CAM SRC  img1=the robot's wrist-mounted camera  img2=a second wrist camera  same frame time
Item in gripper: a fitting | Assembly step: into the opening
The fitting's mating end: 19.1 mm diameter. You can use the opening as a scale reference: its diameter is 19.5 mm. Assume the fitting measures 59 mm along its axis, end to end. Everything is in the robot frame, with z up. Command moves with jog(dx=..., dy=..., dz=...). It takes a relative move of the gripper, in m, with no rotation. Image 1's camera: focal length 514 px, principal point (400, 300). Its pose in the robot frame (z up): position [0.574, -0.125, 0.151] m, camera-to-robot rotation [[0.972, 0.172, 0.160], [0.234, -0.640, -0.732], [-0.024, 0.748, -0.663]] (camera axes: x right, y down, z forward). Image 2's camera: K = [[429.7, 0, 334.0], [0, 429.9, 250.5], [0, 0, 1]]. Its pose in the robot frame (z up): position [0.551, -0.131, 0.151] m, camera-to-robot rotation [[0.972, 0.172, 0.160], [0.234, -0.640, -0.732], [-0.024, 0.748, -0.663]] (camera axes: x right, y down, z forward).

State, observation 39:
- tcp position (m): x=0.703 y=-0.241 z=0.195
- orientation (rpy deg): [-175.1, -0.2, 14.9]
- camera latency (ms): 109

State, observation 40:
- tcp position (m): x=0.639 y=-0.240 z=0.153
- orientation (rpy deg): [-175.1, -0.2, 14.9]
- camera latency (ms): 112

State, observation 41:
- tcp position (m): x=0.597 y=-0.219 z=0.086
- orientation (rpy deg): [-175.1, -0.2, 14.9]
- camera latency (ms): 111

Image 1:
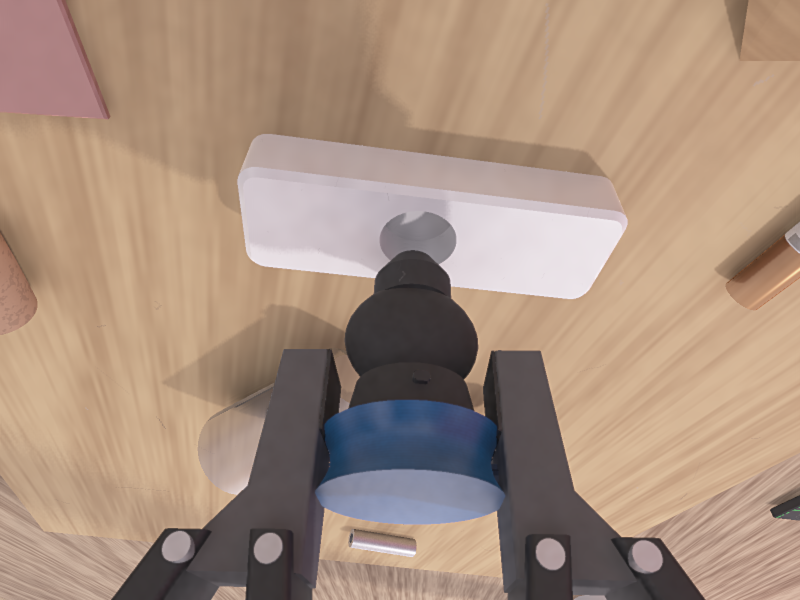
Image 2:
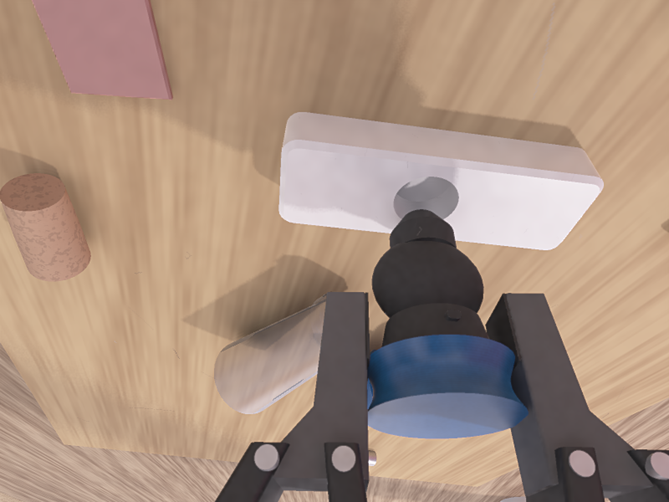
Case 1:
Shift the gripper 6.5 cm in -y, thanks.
jog(dx=0.000, dy=-0.065, dz=0.000)

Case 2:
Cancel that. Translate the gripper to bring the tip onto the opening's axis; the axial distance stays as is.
jog(dx=0.000, dy=0.006, dz=0.000)

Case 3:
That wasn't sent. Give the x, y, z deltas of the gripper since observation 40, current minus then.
x=-0.042 y=0.021 z=-0.067
